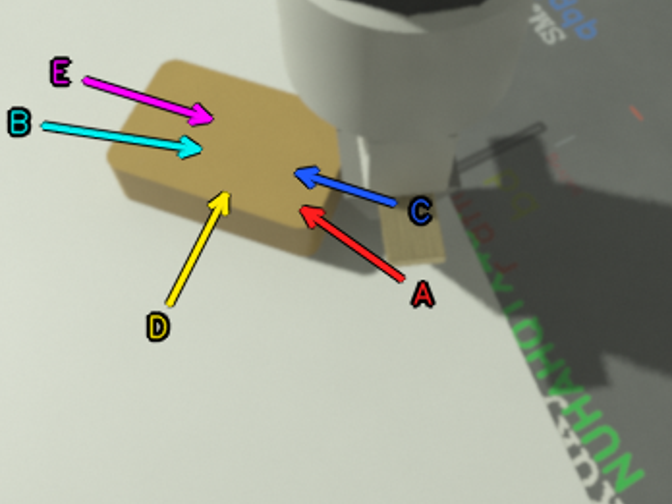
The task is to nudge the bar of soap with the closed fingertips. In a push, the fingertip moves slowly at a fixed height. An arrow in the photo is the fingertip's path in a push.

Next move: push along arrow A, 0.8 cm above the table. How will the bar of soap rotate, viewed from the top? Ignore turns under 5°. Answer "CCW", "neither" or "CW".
neither
